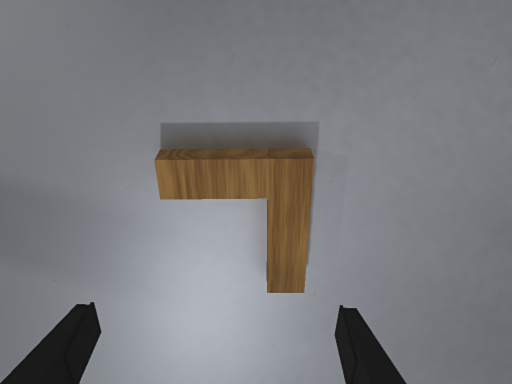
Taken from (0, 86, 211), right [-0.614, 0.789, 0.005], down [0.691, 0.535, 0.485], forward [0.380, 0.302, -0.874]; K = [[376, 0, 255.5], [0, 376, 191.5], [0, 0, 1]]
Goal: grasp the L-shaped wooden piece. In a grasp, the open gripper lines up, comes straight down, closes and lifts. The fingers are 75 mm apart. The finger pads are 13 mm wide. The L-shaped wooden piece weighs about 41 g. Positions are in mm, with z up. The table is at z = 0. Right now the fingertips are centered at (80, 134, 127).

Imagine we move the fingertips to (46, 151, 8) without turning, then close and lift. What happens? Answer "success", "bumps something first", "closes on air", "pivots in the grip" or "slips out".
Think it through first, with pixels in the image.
Open fingertips: (229, 135) and (361, 137)
Their height above the table: 8 mm
Way in: clear.
Between the pads: nothing. They close 4 mm to the side of it.
Answer: closes on air

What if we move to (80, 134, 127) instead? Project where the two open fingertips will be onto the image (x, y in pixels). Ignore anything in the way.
(97, 318) and (337, 321)

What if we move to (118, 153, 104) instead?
(117, 346) and (295, 348)

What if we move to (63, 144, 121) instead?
(157, 288) and (392, 291)
